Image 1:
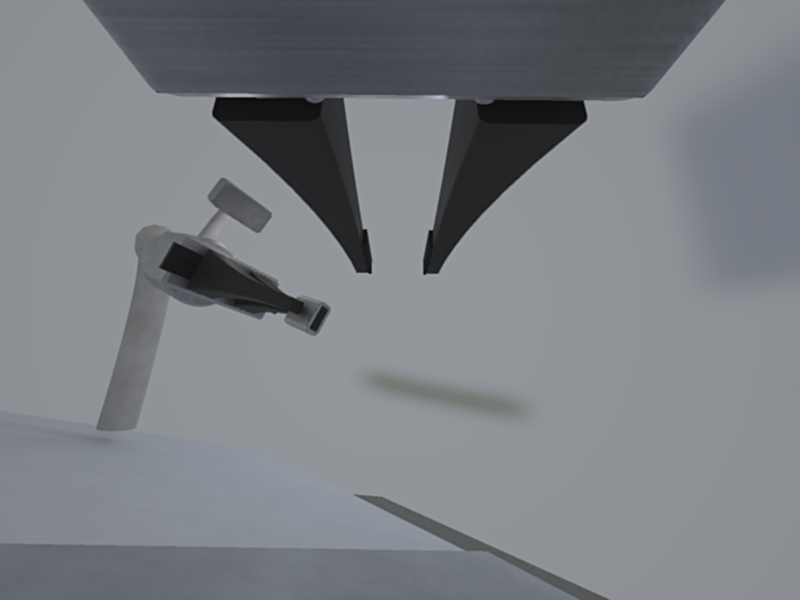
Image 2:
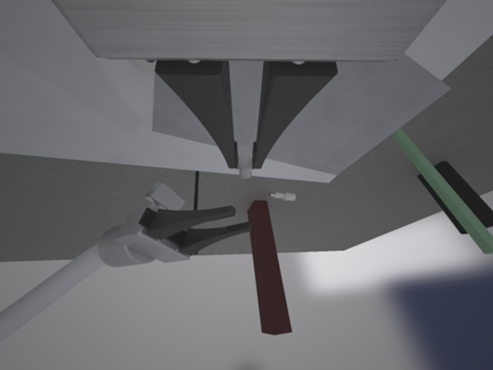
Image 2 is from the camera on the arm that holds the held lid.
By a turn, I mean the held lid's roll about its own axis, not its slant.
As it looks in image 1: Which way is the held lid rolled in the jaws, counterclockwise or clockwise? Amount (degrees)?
Clockwise, 6°
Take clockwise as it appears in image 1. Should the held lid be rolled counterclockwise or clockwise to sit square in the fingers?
Counterclockwise
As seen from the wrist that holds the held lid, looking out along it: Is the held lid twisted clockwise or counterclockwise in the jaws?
Counterclockwise
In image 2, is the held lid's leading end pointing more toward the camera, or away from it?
Away
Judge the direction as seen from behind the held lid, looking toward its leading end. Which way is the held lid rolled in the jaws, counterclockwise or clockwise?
Counterclockwise
